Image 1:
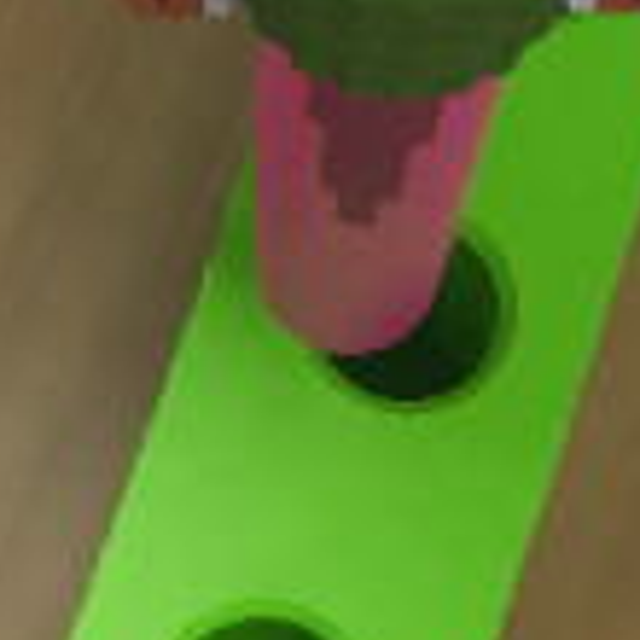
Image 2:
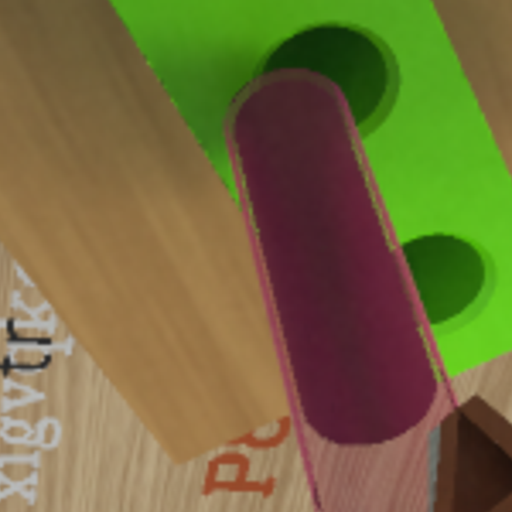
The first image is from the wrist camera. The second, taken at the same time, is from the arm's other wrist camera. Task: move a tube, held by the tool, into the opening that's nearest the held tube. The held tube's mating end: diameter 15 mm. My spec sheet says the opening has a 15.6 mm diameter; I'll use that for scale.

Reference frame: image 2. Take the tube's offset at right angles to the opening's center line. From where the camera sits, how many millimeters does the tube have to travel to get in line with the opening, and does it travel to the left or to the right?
5.7 mm, to the right
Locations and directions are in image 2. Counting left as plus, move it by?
-5.7 mm
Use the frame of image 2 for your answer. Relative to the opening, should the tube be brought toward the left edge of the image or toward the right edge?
It should be brought toward the right edge.
